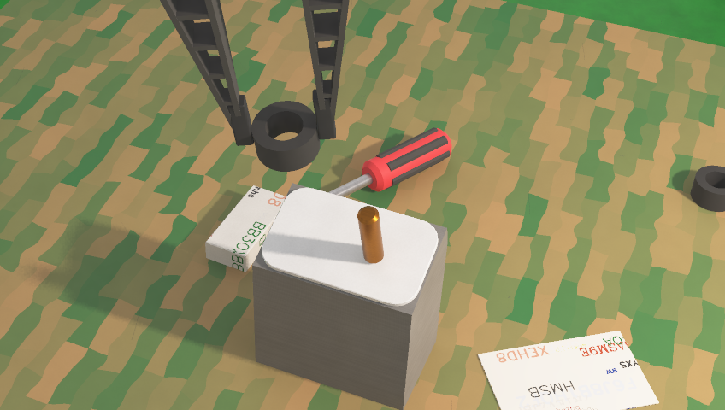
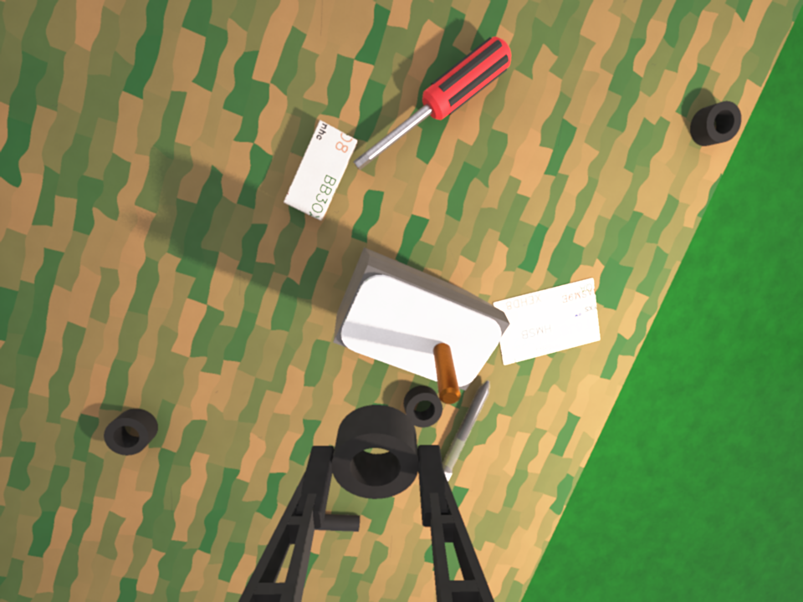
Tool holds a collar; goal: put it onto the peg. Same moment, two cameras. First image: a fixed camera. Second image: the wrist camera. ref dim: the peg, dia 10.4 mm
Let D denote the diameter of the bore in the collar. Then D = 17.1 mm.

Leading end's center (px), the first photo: [288, 146]
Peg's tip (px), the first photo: [367, 213]
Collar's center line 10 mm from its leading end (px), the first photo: [285, 132]
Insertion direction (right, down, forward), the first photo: [0.08, 0.52, 0.85]
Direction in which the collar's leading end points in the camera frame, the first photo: [0.07, 0.59, 0.81]
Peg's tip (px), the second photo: [450, 398]
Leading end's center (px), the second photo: [377, 436]
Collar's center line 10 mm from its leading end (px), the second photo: [375, 456]
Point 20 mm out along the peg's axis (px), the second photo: [455, 429]
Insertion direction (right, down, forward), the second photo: [-0.01, -0.46, 0.89]
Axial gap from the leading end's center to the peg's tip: 38.1 mm
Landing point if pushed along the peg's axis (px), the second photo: [381, 372]
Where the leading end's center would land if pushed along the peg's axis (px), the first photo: [298, 191]
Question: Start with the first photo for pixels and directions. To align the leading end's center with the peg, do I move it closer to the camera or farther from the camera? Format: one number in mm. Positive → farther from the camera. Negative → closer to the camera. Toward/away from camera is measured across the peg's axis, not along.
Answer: -19.4
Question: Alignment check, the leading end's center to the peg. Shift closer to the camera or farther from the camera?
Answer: Closer
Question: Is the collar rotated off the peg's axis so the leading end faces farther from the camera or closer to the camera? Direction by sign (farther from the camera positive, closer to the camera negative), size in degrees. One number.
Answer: -4
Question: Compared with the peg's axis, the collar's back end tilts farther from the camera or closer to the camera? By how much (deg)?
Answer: Farther, 4°
